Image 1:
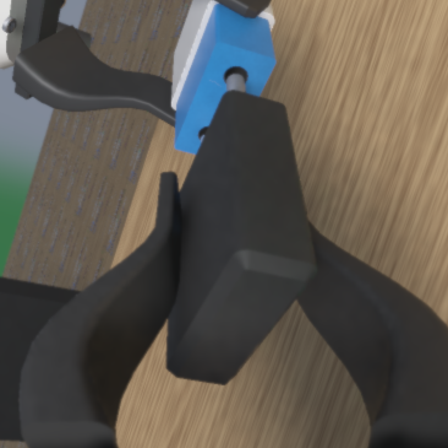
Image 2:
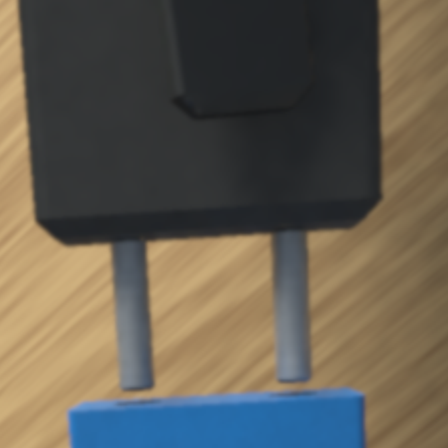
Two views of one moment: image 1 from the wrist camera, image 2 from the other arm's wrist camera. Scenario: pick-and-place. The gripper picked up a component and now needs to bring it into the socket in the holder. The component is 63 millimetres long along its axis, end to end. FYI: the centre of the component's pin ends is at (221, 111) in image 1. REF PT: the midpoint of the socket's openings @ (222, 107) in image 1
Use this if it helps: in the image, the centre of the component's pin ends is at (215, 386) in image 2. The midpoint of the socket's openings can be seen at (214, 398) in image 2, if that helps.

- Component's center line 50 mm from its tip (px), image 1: (230, 272)
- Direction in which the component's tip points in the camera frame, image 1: [0.00, -0.69, 0.72]
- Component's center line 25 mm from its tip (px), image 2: (205, 171)
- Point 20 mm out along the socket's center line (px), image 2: (206, 228)
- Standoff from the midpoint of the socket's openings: 1.5 mm
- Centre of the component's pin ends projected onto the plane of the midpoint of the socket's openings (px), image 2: (215, 398)
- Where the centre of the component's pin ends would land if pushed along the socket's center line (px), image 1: (221, 107)
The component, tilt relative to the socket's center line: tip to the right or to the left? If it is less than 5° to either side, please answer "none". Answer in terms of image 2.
none
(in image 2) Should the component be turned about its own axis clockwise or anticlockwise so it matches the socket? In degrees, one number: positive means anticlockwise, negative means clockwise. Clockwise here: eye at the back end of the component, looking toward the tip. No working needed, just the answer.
0
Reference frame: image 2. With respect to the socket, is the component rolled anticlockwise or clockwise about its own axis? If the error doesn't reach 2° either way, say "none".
none
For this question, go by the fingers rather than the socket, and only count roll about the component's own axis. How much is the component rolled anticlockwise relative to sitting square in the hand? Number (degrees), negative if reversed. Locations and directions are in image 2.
-23
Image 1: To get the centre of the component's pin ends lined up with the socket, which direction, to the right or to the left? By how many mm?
Right, 0.2 mm
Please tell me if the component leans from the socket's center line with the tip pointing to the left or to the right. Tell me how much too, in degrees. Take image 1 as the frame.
0°
